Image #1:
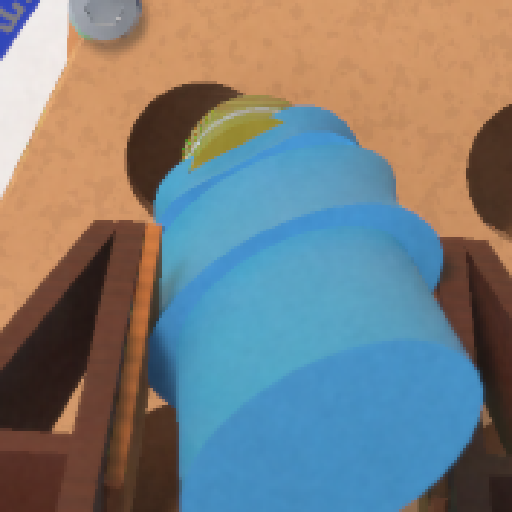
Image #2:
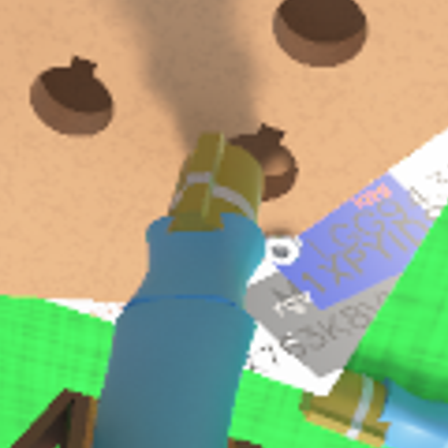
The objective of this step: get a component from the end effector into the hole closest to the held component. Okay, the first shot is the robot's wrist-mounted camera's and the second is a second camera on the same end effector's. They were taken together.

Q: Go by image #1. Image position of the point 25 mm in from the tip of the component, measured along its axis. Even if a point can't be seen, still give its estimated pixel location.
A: (268, 214)

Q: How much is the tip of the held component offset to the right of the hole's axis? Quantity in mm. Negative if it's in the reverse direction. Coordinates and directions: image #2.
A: -4.7

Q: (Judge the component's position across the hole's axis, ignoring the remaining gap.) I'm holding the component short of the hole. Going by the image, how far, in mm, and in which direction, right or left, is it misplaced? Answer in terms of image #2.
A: 4.7 mm, left

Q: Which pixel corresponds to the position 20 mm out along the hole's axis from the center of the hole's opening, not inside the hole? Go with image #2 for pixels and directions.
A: (235, 252)

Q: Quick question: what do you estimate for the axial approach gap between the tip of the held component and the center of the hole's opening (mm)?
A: 4.3 mm

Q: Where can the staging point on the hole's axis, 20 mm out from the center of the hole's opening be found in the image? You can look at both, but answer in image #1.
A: (206, 191)

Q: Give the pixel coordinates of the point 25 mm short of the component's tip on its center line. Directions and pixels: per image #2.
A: (195, 285)

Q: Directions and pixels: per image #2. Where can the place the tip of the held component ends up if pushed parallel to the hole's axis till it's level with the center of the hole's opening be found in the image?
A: (227, 157)

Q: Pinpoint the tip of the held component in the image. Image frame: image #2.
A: (223, 174)

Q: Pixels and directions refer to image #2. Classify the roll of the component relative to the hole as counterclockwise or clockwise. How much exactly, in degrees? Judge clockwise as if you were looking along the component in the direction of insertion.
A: Counterclockwise, 30 deg

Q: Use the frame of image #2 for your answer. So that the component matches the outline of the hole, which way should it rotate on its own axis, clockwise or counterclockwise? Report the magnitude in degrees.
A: Clockwise, 30 deg

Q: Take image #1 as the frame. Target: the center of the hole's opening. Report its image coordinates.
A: (202, 158)

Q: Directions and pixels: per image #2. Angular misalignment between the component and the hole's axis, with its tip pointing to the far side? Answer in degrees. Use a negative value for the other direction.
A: 0

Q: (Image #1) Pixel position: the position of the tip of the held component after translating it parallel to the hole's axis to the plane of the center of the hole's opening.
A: (254, 162)

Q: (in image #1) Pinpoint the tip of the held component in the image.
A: (255, 169)

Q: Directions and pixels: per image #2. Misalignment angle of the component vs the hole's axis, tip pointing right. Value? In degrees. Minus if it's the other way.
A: 0

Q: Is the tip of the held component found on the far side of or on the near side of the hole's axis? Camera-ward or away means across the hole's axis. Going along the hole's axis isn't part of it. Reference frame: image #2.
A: Near side

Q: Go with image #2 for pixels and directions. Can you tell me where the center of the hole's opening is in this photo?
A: (254, 168)

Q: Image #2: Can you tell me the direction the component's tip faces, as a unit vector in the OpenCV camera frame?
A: [0.18, -0.64, 0.75]

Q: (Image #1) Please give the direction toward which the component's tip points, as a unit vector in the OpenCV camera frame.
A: [-0.08, 0.01, 1.00]

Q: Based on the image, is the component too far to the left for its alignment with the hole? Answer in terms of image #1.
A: No

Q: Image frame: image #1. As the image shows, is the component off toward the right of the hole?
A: Yes
